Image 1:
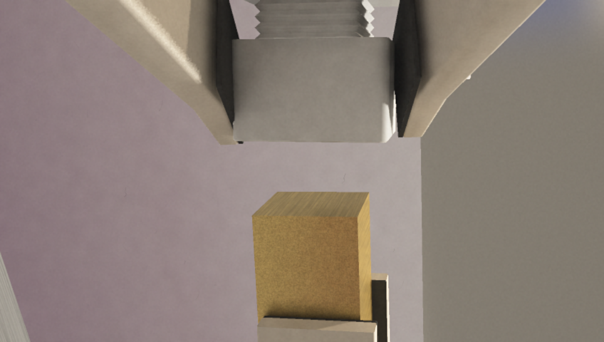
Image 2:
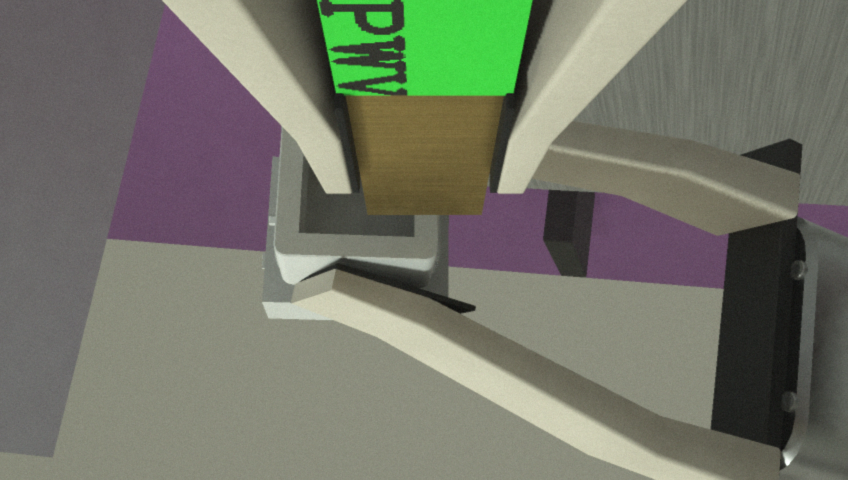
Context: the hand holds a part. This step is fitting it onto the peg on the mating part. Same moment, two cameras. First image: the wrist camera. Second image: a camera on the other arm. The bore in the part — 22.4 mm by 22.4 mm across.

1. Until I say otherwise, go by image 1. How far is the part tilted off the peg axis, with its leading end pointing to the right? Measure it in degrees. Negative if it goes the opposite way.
-2
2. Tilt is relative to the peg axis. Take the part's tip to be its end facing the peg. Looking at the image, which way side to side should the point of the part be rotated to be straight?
Right
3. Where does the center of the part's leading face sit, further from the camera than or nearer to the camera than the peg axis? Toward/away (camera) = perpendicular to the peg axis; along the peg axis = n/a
Further
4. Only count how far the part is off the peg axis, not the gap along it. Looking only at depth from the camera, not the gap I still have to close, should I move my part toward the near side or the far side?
Toward the near side.
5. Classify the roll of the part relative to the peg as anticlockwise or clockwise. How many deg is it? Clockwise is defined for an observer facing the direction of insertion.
1° anticlockwise
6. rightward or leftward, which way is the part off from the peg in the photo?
rightward
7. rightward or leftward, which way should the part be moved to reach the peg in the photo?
leftward
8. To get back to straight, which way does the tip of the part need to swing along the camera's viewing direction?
Away from the camera
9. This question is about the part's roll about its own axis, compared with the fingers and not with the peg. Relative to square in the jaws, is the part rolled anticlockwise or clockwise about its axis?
Clockwise
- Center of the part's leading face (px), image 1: [320, 136]
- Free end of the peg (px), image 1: [313, 203]
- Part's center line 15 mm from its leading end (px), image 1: [320, 68]
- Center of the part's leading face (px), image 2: [358, 181]
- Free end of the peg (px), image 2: [424, 161]
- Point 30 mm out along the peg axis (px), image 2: [424, 212]
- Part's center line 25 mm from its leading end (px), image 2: [358, 222]
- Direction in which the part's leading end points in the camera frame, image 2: [0.07, -0.32, -0.94]
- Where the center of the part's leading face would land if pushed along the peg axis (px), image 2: [354, 158]
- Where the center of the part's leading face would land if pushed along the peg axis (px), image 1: [322, 189]
